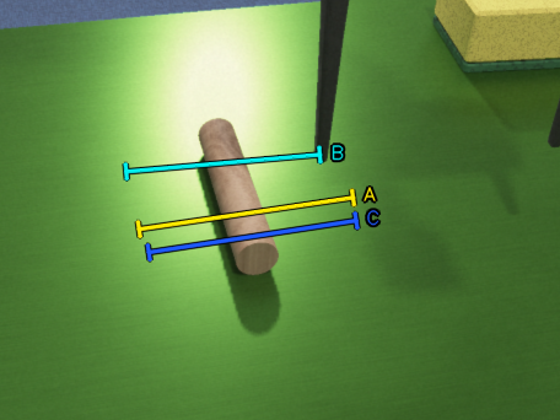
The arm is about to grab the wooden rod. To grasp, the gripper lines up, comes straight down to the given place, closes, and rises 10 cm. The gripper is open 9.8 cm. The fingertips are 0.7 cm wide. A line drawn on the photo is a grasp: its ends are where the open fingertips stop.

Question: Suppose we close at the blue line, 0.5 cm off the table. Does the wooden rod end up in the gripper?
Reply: Yes.
